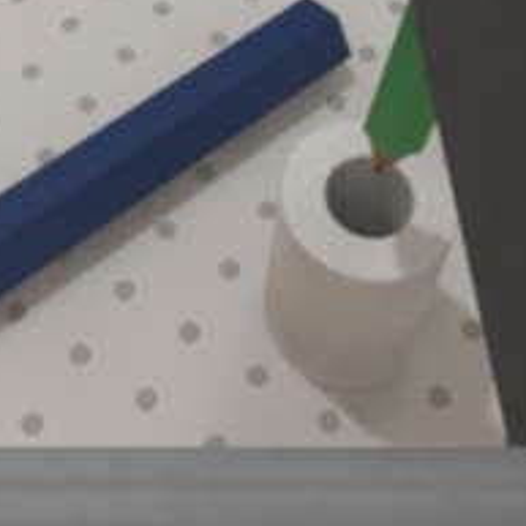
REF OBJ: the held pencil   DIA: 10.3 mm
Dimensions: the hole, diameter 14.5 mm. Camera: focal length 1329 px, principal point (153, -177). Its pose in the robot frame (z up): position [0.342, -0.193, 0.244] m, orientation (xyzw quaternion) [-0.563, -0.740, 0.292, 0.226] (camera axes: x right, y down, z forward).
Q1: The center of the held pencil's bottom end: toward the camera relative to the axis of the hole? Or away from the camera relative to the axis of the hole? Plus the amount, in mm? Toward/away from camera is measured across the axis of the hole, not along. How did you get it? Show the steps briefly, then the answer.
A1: Bottom at (378, 170), hole at (369, 196)
Gap along the axis ≈ 10.3 mm
Pushed straight in, it lands at (370, 201)
Its miss has a component of 5.3 px toward the camera
Scale that way ≈ 5.5 px/mm
Offset = 5.3 / 5.5 = 1.0 mm
=> 1.0 mm toward
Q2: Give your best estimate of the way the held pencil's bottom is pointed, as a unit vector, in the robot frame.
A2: [-0.16, -0.04, -0.99]
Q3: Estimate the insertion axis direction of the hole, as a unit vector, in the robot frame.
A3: [0.00, 0.00, -1.00]
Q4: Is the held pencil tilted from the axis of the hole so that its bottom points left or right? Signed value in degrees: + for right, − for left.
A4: -3
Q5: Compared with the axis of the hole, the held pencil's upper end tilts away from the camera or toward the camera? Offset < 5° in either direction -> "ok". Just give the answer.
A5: toward
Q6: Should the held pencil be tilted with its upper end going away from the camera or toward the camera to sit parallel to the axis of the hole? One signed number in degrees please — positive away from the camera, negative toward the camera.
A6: 9
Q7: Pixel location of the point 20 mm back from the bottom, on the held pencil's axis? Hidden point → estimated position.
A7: (398, 123)
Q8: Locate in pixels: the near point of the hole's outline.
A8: (359, 235)
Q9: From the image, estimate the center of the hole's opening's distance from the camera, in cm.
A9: 22.8 cm
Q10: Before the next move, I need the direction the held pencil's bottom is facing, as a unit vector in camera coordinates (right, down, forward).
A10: [0.00, 0.56, 0.83]
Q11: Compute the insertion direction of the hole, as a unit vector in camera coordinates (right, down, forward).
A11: [-0.01, 0.69, 0.73]
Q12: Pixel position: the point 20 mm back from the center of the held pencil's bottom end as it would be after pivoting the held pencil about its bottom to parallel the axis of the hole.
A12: (396, 102)
